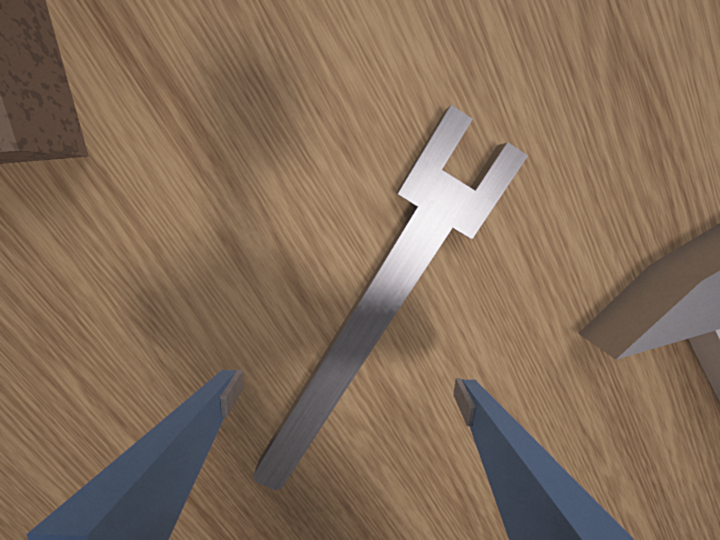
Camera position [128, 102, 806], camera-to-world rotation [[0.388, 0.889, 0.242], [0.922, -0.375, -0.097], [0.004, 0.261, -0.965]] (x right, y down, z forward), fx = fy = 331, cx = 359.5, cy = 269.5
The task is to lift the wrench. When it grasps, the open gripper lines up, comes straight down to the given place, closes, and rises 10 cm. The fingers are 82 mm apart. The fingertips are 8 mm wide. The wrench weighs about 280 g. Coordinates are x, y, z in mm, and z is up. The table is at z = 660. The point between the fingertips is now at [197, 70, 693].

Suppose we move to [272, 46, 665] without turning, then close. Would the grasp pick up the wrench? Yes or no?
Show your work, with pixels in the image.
Open fingertips: [288, 477] and [442, 482]
Their height above the table: 5 mm
Way in: a finger hits the wrench at [286, 479].
Answer: No
